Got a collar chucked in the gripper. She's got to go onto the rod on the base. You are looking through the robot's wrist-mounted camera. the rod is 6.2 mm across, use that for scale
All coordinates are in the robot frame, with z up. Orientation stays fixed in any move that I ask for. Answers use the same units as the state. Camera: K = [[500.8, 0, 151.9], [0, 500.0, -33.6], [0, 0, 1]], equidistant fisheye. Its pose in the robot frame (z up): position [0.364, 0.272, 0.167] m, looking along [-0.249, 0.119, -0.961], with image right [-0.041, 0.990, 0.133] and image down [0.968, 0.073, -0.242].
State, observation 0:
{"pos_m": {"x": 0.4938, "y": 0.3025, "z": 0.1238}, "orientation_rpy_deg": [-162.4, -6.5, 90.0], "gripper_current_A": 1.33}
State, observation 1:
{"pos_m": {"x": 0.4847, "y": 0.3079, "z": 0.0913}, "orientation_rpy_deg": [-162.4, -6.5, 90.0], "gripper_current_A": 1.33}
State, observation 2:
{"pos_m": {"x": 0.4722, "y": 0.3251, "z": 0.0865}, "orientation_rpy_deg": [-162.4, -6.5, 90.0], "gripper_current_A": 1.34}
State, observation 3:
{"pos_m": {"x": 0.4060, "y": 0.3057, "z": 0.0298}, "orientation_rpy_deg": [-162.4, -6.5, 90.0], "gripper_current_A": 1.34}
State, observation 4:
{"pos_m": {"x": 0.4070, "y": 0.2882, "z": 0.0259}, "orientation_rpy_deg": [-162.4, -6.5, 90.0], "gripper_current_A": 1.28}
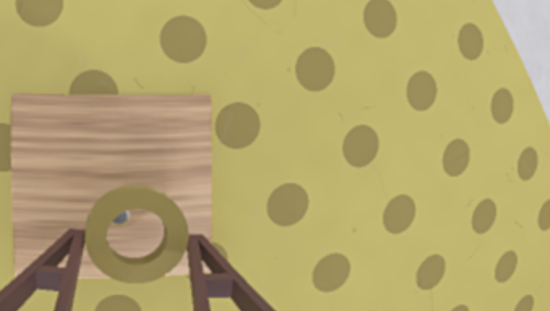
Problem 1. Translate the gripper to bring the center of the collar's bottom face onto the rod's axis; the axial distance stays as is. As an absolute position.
{"x": 0.4027, "y": 0.2835, "z": 0.0259}
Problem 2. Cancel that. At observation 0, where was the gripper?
{"x": 0.4938, "y": 0.3025, "z": 0.1238}
